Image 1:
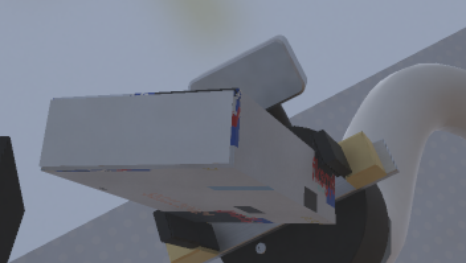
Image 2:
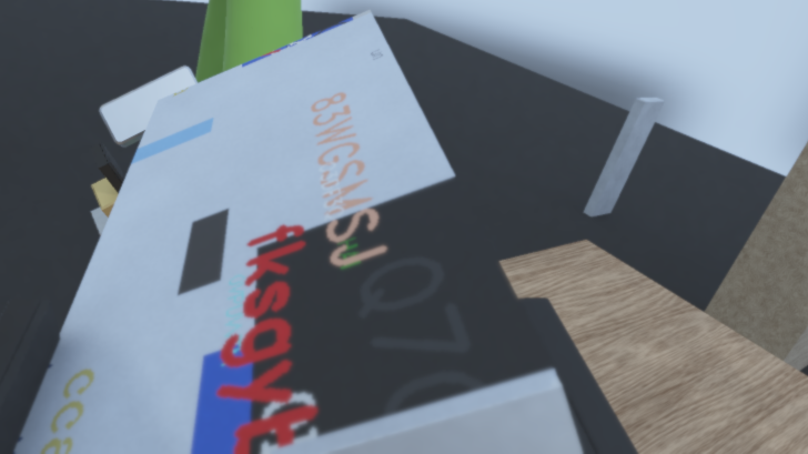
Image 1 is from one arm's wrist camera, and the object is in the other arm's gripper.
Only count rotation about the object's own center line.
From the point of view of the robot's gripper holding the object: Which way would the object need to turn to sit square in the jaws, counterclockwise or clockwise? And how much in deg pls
clockwise, 24.1°
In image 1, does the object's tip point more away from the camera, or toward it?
toward
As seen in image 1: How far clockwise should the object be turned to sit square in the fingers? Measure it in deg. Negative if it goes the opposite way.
-24.1
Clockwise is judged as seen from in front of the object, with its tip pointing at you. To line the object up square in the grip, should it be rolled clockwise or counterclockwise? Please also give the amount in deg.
counterclockwise, 24.1°
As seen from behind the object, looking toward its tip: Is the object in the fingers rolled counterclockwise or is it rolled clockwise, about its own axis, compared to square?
counterclockwise
